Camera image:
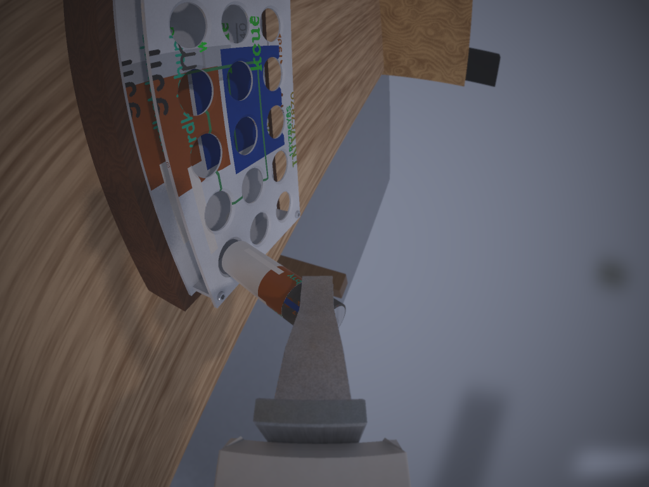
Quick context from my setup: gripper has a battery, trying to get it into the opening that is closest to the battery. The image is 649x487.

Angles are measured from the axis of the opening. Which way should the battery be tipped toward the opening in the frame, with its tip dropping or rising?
dropping
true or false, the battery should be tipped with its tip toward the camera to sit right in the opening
true
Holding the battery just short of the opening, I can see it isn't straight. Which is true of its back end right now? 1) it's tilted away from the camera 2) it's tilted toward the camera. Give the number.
2
